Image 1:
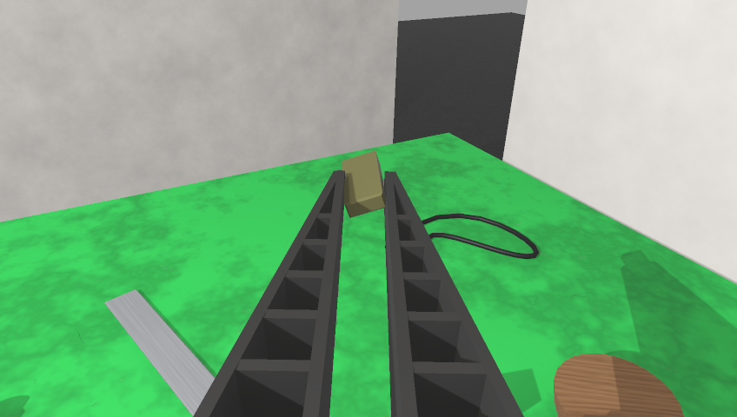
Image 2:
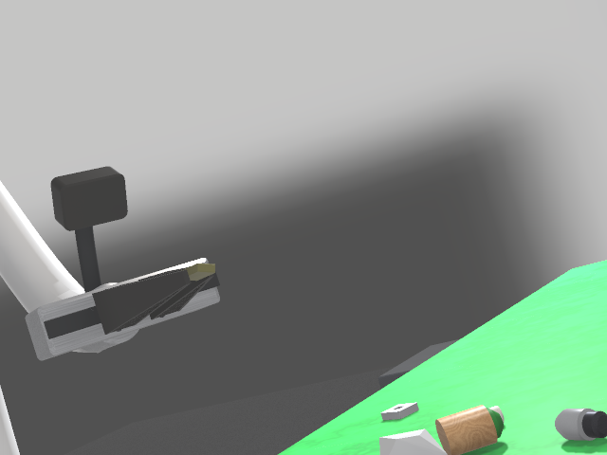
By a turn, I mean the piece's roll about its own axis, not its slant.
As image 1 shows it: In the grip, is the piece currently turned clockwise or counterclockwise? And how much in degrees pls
19° counterclockwise
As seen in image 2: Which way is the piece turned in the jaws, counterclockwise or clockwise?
clockwise
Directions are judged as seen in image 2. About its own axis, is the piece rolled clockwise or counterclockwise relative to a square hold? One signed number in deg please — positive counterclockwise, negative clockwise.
-19
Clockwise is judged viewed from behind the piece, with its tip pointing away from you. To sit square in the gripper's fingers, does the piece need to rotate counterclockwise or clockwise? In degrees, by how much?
19° clockwise
